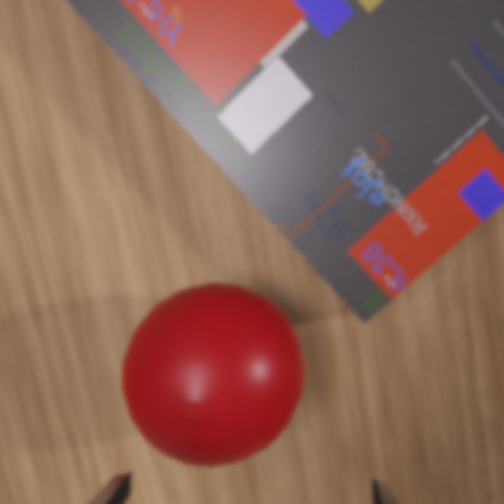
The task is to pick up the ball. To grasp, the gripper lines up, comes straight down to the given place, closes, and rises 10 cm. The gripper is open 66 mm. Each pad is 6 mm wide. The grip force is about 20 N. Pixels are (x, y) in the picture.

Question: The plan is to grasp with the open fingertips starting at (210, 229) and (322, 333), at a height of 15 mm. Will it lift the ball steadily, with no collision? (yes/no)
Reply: no
